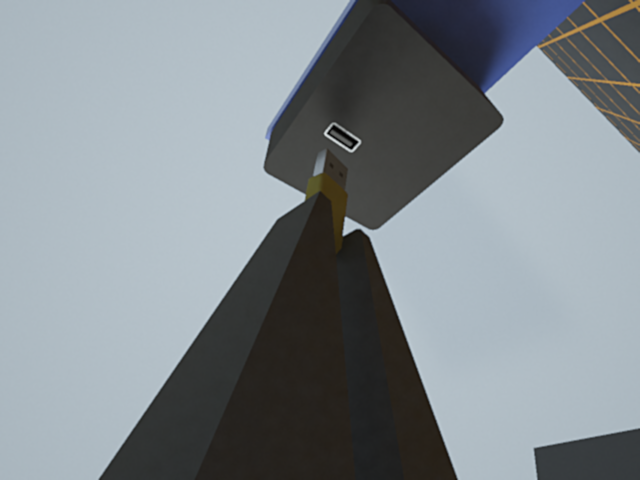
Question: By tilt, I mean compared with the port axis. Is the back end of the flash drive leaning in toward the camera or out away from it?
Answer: away

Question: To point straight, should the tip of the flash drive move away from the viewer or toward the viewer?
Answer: away

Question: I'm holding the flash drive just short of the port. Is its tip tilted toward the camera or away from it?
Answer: Toward the camera.

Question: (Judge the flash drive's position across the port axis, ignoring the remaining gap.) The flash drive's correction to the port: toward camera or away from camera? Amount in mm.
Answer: Toward camera, 2.7 mm.

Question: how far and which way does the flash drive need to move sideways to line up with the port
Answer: 3.9 mm right

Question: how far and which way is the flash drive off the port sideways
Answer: 3.9 mm left

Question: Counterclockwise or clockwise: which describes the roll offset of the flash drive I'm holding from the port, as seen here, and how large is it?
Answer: Clockwise, 14.3°.

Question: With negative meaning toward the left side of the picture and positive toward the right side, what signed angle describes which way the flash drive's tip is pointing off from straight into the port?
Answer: +8.7°

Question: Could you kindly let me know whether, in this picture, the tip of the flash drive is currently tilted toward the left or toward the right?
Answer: The tip is tilted toward the right.
